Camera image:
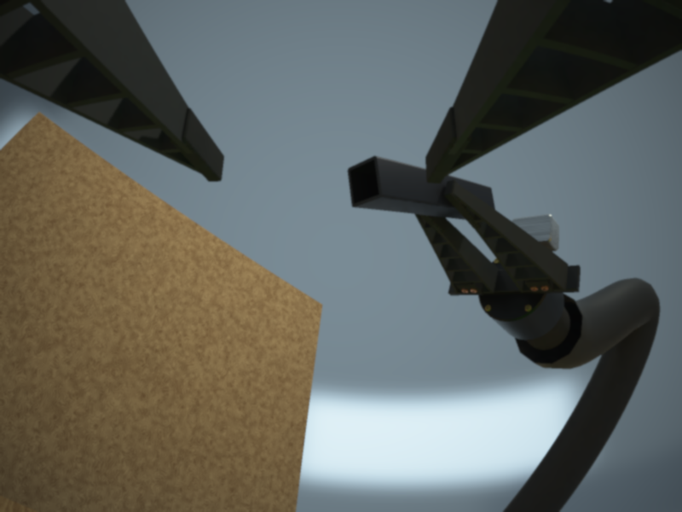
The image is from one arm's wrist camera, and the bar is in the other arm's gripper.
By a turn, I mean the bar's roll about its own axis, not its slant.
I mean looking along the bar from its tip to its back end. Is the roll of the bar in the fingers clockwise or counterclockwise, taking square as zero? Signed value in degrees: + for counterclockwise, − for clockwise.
+4.6
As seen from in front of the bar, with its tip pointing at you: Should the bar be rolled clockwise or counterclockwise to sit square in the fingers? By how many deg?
clockwise, 4.6 deg
